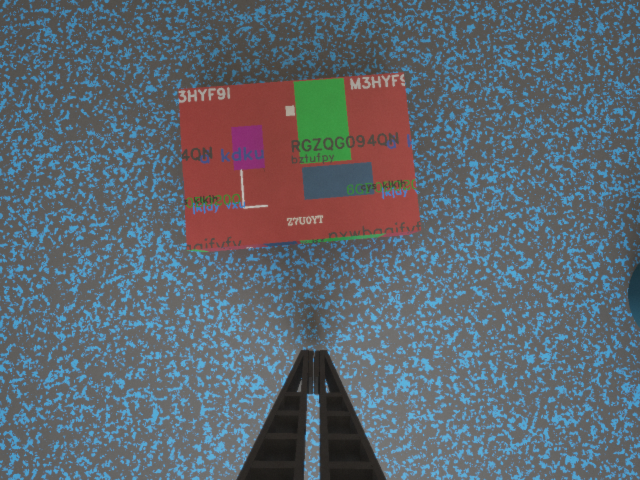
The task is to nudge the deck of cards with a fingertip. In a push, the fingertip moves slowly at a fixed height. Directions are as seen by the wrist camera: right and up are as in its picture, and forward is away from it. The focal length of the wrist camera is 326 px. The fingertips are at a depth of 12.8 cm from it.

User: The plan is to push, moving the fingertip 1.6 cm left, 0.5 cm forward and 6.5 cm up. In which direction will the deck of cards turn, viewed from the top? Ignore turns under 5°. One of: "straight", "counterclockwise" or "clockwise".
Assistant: clockwise

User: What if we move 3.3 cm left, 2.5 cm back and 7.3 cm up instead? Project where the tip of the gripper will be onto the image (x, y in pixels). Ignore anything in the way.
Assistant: (207, 156)

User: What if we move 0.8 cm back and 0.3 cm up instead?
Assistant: (313, 358)

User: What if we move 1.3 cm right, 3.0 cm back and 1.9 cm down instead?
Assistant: (354, 458)

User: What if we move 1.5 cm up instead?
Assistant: (313, 320)
